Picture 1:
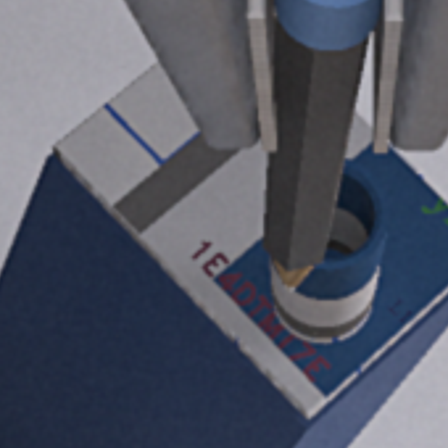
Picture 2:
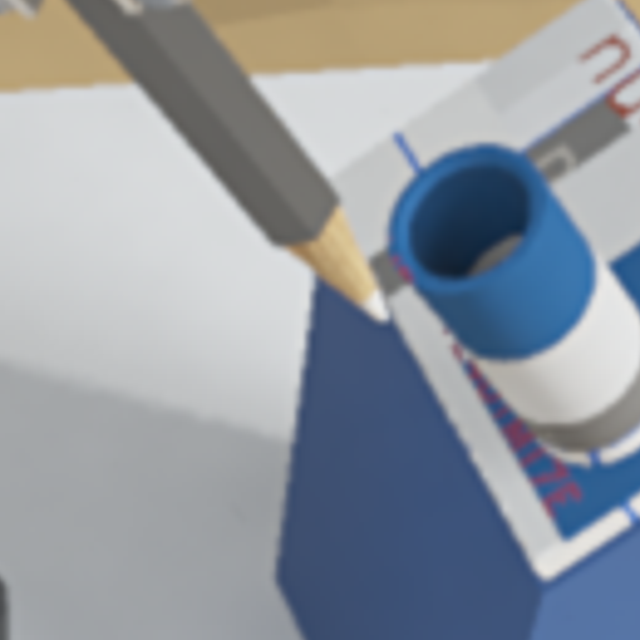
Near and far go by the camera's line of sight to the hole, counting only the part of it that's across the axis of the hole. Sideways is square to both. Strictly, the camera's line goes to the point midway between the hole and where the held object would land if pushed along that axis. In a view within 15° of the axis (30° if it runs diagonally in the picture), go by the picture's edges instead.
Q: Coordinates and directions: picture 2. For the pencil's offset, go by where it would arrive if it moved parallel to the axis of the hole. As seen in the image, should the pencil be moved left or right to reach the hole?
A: Right
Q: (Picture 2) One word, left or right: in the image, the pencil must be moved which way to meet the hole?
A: right
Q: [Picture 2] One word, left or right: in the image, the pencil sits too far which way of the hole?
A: left
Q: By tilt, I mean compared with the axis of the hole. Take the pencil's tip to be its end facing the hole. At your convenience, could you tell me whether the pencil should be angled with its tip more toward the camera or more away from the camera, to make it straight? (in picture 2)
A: Toward
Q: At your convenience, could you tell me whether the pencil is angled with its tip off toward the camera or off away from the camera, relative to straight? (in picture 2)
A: Away
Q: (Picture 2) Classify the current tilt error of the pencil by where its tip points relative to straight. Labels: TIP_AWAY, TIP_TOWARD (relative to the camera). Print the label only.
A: TIP_AWAY
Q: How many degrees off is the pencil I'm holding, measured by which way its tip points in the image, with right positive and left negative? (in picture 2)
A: -1.7°
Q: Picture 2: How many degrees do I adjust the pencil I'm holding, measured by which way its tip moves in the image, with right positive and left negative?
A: 1.7°
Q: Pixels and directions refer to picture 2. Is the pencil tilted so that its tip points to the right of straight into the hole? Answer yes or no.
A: no
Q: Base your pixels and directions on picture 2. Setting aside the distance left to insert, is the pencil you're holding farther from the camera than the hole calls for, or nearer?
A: Nearer
